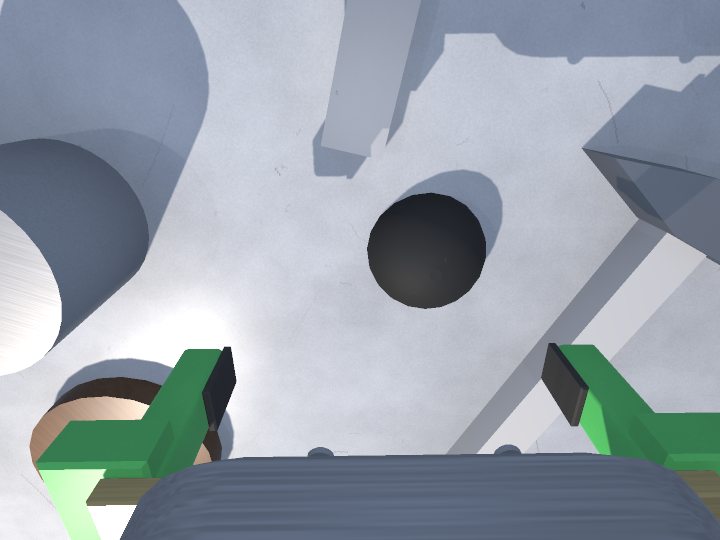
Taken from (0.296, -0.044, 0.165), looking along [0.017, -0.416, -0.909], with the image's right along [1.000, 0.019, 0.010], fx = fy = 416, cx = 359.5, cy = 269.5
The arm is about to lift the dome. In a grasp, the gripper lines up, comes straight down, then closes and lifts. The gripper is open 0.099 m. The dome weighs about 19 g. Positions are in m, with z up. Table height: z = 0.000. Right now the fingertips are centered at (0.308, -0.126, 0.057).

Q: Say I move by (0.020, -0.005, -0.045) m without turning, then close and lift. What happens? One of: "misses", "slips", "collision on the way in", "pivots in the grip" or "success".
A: slips

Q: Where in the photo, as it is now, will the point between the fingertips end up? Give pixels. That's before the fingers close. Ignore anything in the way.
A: (428, 306)
